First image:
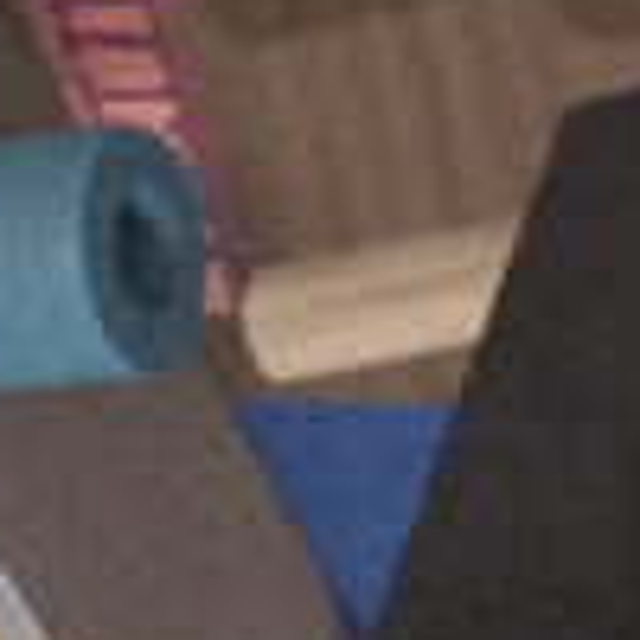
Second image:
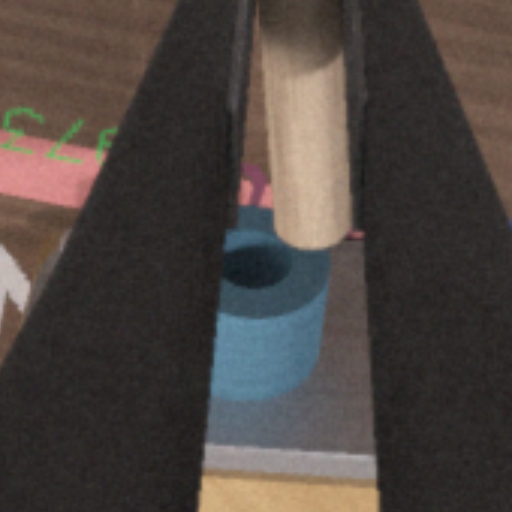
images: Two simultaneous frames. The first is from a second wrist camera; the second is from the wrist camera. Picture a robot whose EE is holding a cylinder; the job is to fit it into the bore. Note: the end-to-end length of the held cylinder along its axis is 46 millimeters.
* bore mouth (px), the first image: (147, 248)
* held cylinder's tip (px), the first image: (277, 324)
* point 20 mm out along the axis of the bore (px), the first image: (442, 216)
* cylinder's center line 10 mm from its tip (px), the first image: (415, 293)
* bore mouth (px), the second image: (252, 258)
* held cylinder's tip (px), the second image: (312, 221)
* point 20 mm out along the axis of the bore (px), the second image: (268, 98)
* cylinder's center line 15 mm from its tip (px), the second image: (305, 95)
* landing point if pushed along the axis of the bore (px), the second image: (305, 280)
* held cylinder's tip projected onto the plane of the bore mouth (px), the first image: (167, 335)
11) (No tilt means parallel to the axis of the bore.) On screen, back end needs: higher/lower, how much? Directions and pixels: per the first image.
Lower, 6°
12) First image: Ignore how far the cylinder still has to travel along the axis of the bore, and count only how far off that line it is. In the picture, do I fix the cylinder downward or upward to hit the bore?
Fix it upward in the picture.
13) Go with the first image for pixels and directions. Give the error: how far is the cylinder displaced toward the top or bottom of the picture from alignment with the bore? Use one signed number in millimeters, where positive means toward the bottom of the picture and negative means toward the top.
+5.7 mm
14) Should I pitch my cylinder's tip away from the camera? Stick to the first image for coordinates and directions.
No.
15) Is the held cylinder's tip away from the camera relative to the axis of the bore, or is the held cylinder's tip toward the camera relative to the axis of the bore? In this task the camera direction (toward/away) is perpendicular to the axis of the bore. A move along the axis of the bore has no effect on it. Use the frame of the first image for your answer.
away
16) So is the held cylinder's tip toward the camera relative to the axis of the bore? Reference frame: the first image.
no
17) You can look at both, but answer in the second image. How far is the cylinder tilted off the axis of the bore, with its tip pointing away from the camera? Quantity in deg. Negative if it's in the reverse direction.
+1
